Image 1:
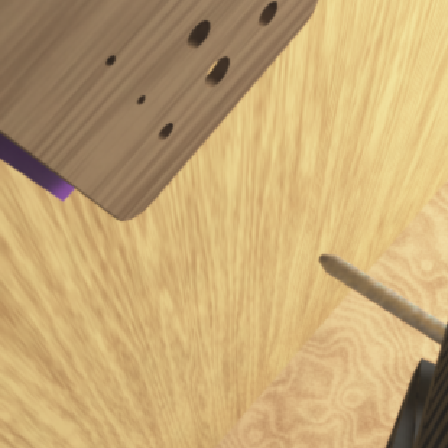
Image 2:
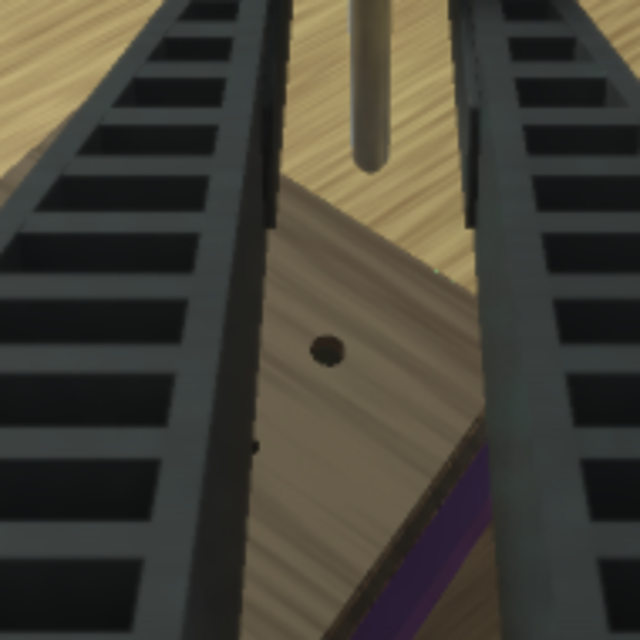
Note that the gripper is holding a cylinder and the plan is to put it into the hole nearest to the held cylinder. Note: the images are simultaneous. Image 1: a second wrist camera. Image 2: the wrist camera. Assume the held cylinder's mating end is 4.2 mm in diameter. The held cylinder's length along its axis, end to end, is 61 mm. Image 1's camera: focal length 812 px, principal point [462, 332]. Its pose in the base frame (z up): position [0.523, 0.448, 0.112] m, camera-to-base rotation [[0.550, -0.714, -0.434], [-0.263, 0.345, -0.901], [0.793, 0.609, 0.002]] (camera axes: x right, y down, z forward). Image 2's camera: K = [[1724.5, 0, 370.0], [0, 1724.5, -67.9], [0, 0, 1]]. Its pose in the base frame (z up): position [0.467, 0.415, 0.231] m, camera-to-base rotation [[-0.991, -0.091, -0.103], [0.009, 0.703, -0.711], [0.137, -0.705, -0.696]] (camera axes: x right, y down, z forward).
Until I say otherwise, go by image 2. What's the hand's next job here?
Swing the cylinder's back end 7 degrees right and 6 degrees farther from the camera, pivoting on its tip. Move the cylinder 3.0 mm farther from the camera. Then push it straight in.
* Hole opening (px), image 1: [165, 132]
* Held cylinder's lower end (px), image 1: [321, 257]
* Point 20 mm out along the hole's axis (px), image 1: [240, 189]
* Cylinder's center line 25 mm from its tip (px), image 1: [421, 320]
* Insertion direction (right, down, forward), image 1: [-0.79, -0.61, 0.00]
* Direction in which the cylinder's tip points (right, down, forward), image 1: [-0.84, -0.53, 0.12]
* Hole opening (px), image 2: [328, 350]
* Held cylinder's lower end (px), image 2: [370, 167]
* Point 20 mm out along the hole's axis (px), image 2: [348, 262]
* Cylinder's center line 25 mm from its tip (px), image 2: [370, 27]
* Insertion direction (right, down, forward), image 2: [-0.14, 0.71, 0.70]
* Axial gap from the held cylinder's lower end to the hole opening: 42.6 mm
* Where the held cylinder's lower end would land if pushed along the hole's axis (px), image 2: [324, 370]
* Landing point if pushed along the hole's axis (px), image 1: [157, 132]
